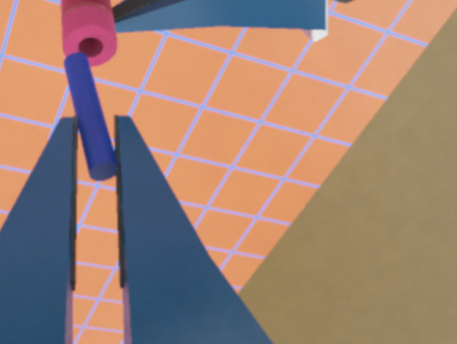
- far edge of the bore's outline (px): [91, 57]
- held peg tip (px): [75, 61]
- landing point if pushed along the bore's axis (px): [74, 45]
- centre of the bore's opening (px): [90, 47]
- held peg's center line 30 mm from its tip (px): [102, 165]
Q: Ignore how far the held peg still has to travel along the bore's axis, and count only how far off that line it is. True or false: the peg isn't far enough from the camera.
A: True
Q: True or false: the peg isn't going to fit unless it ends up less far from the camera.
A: False
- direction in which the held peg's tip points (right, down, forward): [-0.26, -0.66, 0.70]
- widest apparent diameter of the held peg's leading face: 25 px
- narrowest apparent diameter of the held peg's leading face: 19 px
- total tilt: 7°
